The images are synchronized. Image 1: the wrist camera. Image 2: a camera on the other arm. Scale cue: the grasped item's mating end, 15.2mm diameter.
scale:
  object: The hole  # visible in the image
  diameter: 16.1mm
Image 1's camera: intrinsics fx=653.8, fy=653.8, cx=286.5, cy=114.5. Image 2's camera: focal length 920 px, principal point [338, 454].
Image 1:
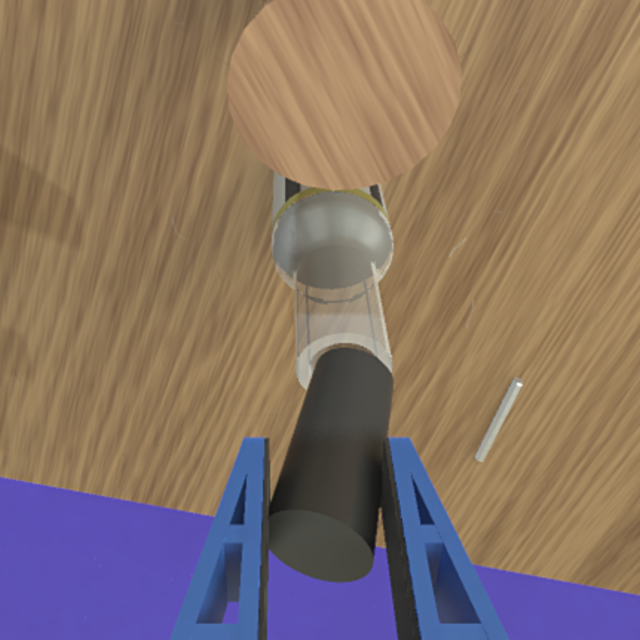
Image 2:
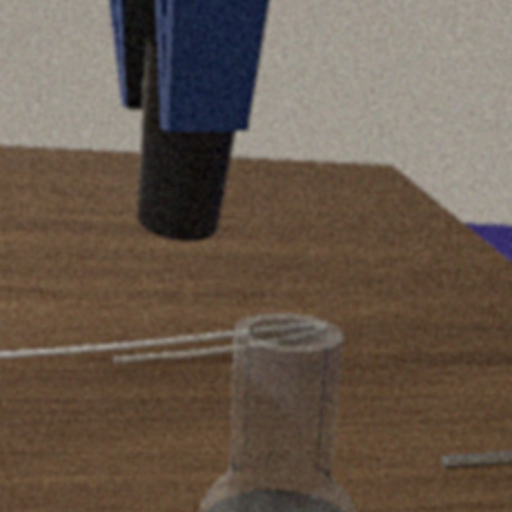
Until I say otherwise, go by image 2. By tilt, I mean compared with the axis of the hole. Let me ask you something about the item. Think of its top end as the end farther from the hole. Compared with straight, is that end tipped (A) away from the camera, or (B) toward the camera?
B
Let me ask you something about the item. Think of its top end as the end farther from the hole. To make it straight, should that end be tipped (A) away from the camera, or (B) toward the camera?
A
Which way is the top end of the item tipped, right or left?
It's tipped right.
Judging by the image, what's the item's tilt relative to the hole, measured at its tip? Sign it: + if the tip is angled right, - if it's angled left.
-7.0°
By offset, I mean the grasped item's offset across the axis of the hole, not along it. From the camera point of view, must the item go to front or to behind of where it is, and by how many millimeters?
To behind, 9.9 mm
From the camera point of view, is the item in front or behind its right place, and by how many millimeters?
In front, 9.9 mm
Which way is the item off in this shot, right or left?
It's off to the left.
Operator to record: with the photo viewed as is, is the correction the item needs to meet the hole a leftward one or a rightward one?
Rightward
